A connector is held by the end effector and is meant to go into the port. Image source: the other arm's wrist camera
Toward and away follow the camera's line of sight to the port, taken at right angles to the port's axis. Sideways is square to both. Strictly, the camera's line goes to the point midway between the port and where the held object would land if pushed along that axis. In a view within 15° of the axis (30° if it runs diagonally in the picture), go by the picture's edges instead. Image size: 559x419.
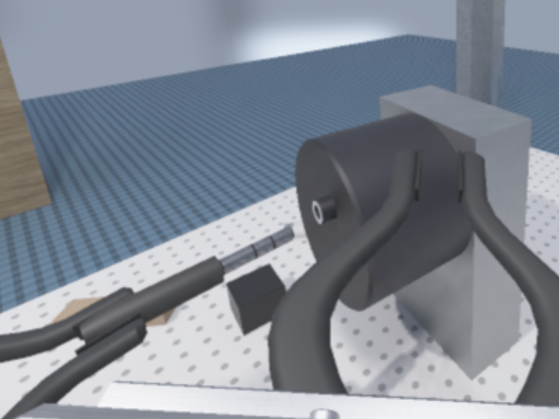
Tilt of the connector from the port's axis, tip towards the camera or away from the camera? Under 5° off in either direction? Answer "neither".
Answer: Away

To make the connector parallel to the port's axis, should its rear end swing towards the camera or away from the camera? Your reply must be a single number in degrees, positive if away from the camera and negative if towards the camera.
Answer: 8

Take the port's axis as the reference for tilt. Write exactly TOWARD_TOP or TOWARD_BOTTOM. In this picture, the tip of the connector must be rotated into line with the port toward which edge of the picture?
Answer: TOWARD_BOTTOM

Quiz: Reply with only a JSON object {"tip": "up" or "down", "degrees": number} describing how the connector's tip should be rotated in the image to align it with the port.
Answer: {"tip": "down", "degrees": 5}

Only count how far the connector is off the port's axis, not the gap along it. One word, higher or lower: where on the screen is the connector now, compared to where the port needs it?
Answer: lower

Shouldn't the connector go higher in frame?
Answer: Yes
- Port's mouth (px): x=317, y=212
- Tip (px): x=292, y=232
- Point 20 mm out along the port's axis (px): x=271, y=229
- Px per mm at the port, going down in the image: 2.3
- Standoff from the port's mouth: 12.3 mm
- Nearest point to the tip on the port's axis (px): x=290, y=222
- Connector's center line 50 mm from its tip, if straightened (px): x=153, y=287
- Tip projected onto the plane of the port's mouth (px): x=319, y=221
